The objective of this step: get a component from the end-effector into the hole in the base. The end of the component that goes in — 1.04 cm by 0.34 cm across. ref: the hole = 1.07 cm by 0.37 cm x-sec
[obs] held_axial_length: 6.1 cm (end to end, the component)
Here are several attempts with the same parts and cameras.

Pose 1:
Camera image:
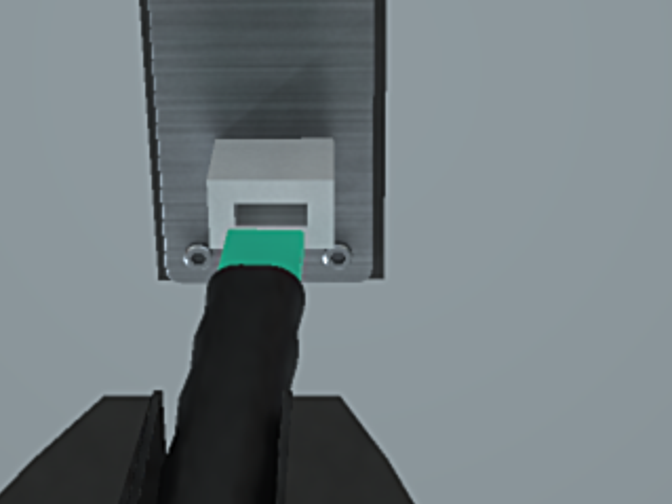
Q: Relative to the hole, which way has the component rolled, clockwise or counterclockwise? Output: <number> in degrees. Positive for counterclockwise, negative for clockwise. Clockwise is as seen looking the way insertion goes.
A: 0

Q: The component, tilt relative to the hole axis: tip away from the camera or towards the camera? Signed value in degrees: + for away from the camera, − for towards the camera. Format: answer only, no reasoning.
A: -4

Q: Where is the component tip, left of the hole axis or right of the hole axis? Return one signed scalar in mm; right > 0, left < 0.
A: 0

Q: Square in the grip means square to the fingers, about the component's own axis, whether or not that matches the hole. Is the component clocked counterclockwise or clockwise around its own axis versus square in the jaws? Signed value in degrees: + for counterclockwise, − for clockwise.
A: 0

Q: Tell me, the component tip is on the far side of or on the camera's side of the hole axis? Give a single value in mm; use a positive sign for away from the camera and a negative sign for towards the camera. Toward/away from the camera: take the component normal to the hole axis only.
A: -2
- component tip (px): (266, 239)

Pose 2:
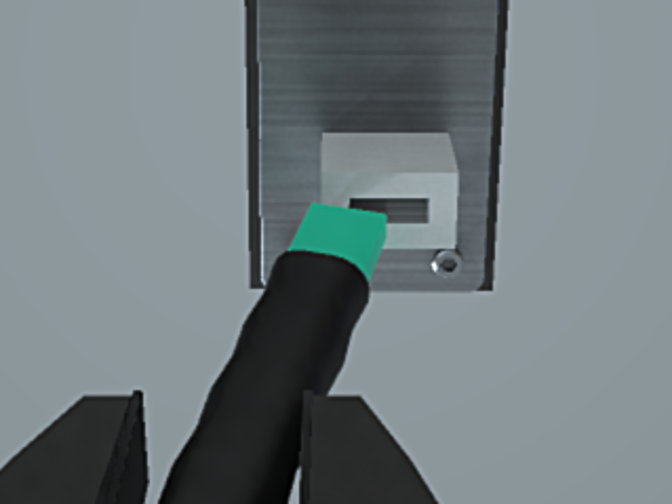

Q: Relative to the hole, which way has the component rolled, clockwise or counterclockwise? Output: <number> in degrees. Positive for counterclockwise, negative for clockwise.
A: 1

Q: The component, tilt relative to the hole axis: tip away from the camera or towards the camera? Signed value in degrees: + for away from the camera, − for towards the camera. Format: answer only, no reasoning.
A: -13

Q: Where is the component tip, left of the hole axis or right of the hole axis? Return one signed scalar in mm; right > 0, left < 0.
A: -5

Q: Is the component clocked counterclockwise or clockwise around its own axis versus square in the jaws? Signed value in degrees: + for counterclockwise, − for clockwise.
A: 2
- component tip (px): (349, 217)

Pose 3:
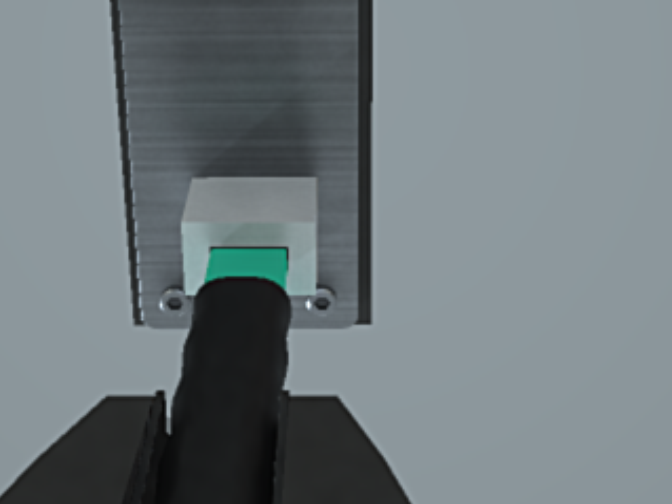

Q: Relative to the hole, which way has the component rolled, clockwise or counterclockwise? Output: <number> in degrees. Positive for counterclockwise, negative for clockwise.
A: 0

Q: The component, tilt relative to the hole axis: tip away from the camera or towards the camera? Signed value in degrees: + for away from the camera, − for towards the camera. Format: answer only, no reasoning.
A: 0

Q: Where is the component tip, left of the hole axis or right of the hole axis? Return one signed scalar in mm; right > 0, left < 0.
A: 0

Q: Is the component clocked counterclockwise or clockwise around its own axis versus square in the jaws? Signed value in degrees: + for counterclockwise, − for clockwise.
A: 0

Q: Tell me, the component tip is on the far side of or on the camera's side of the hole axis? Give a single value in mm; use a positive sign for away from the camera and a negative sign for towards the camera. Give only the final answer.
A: 0
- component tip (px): (249, 259)

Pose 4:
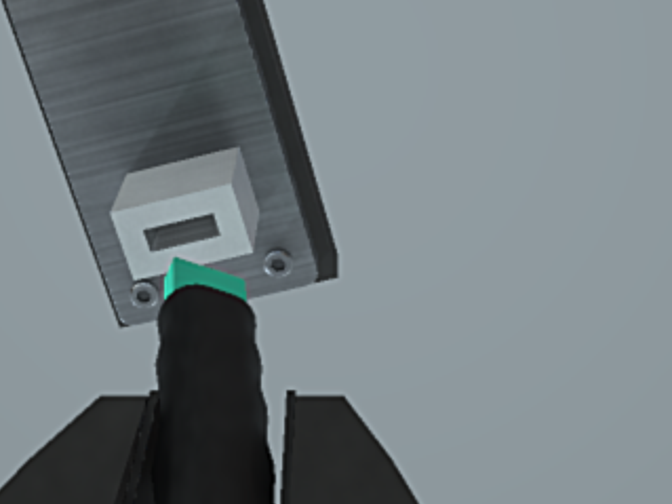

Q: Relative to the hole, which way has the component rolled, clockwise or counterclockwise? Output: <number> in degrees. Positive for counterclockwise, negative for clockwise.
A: -38

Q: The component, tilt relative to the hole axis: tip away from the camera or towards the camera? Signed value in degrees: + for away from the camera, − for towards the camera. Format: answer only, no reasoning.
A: 4

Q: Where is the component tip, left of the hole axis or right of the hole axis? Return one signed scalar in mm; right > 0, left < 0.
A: 5

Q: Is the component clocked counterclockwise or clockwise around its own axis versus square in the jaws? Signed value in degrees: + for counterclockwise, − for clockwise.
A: -23

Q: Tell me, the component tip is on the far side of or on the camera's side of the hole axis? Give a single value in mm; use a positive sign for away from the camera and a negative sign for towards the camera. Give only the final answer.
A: 1
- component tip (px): (204, 277)

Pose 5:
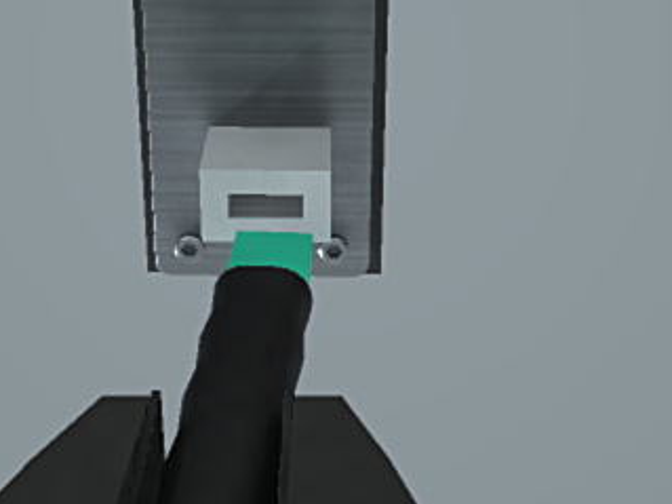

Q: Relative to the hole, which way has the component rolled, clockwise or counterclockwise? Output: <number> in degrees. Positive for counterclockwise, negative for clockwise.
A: 1

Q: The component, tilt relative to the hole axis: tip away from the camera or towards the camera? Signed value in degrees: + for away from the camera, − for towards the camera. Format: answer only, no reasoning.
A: -3

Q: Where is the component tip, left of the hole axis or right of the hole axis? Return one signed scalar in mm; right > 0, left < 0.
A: 2

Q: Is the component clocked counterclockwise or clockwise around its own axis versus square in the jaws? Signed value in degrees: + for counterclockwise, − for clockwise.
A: 0

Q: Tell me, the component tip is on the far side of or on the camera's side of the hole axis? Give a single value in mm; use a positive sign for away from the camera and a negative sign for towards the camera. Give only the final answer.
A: 2
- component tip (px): (275, 241)

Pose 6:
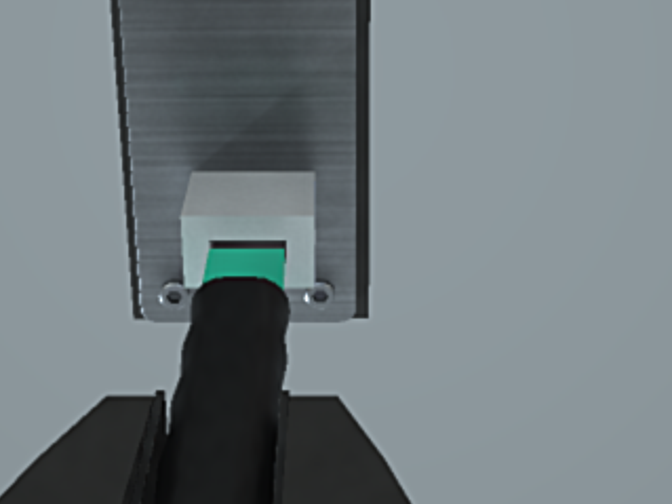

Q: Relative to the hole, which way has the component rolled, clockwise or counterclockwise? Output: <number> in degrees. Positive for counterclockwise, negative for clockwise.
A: 0

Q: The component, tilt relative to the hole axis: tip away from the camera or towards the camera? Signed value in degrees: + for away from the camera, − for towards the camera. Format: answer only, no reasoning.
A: 0

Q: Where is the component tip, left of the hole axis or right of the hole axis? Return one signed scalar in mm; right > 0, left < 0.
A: 0

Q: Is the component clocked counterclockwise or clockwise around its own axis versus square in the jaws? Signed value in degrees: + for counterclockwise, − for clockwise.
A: 0

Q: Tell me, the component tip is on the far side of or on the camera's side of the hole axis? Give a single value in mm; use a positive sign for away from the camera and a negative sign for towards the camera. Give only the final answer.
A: 0
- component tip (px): (247, 259)

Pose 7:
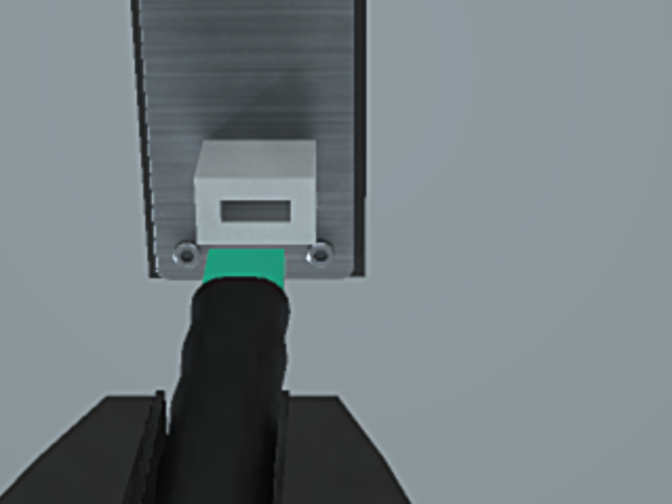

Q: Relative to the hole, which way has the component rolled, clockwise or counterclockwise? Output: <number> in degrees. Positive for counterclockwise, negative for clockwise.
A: 0

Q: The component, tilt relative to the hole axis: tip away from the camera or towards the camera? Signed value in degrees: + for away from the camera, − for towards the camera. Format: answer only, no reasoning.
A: 0

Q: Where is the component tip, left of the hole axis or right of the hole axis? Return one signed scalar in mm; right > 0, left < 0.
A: 0

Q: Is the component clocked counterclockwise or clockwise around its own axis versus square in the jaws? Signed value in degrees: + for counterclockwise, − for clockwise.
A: 0

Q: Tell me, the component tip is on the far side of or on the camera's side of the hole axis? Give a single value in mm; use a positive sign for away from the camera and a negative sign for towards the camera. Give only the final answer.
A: -2
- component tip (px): (247, 259)

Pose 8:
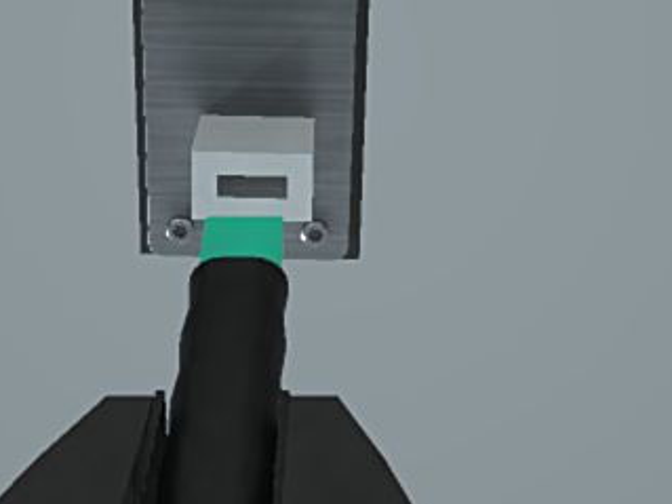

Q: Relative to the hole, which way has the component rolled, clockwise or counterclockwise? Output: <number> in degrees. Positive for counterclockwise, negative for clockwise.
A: 2

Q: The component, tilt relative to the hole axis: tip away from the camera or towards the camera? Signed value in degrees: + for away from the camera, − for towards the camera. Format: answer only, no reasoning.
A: -8

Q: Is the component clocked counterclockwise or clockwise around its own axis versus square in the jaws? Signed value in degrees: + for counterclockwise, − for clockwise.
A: 0

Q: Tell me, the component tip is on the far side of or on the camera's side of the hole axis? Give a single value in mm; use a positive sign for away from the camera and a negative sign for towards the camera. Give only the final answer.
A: -3
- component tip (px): (245, 226)
